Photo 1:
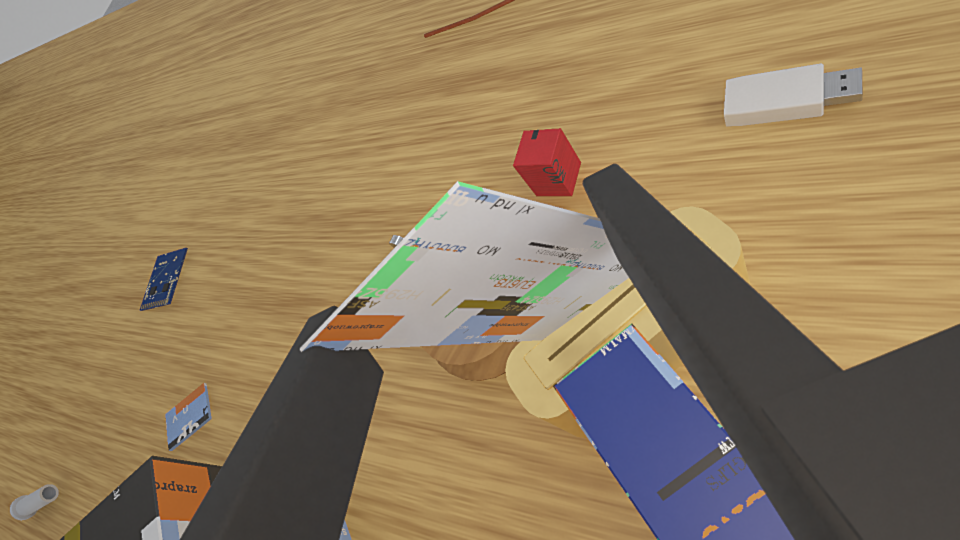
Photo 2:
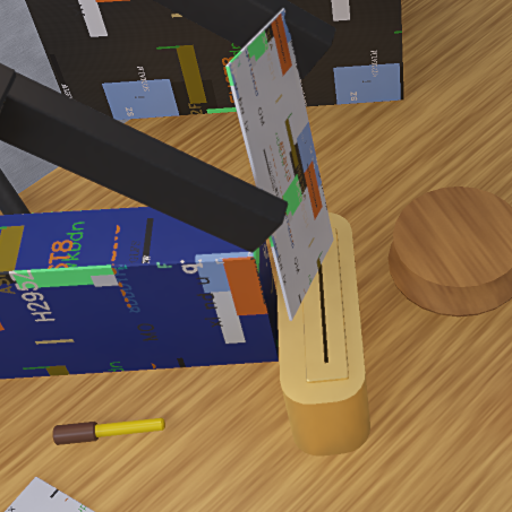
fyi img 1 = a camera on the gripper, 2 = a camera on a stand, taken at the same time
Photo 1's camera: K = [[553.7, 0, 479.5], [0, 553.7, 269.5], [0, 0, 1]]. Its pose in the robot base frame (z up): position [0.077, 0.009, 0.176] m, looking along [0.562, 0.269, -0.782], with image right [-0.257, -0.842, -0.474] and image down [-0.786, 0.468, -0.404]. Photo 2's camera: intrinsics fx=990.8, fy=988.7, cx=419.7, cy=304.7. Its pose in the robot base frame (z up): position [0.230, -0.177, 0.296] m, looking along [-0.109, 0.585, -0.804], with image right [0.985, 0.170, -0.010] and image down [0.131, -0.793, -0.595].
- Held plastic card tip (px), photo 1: (604, 293)
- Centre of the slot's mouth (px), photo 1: (612, 304)
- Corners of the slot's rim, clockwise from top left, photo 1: (549, 356), (675, 247), (678, 250), (551, 360)
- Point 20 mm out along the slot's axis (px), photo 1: (593, 279)
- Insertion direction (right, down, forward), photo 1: [0.47, 0.40, 0.78]
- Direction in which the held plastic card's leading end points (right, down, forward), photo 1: [0.67, 0.06, 0.74]
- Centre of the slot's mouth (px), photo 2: (322, 299)
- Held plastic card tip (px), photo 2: (313, 278)
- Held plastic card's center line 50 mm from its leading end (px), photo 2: (282, 144)
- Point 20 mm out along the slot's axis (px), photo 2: (317, 264)
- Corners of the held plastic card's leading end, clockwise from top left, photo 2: (330, 242), (333, 242), (293, 318), (290, 318)
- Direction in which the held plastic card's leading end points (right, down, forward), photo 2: [0.14, 0.84, 0.52]
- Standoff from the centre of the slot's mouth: 0.013 m
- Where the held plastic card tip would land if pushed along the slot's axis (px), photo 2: (316, 299)
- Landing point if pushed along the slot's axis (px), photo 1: (616, 308)
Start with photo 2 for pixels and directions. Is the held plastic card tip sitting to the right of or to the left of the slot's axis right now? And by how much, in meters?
Left, 0.002 m
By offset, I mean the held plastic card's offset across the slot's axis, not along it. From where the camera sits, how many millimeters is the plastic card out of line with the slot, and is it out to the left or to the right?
2 mm, to the left
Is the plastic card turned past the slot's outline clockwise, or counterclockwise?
clockwise
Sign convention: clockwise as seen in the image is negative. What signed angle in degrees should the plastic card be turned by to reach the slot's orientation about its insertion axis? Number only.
15
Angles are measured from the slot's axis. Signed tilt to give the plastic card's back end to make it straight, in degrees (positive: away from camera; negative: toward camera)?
-23°
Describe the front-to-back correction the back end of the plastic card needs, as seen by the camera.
Leaning toward the camera
